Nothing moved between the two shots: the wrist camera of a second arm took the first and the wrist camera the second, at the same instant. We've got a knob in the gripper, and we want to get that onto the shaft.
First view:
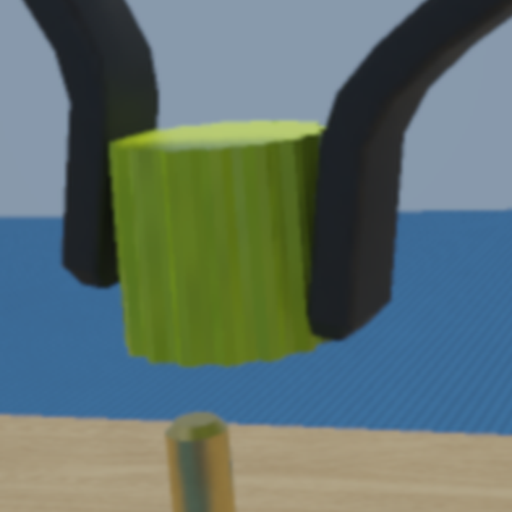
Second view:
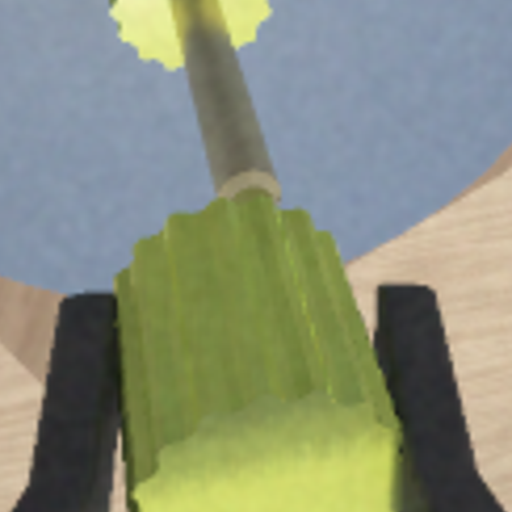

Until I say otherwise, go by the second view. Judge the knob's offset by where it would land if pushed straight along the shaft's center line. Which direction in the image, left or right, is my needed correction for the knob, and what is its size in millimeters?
Right, 4.0 mm

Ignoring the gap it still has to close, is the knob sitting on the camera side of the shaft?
No

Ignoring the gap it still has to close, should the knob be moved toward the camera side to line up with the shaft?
Yes

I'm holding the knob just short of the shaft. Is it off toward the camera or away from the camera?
It's off away from the camera.
